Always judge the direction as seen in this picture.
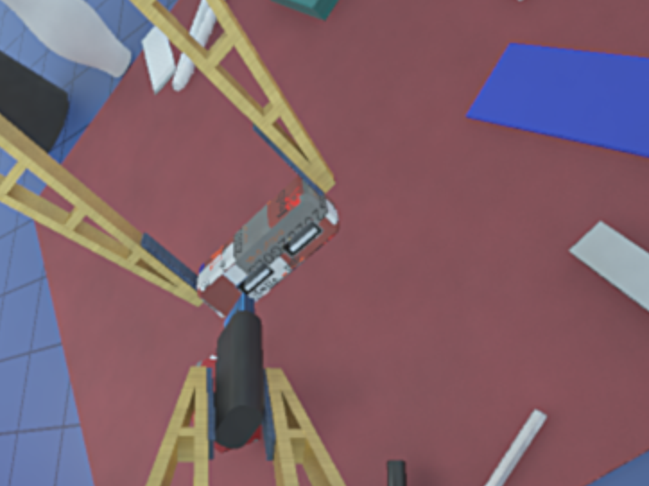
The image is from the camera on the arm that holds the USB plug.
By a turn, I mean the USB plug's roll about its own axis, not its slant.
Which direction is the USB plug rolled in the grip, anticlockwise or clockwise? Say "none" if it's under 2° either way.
Clockwise
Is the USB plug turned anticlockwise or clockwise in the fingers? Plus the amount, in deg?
25° clockwise
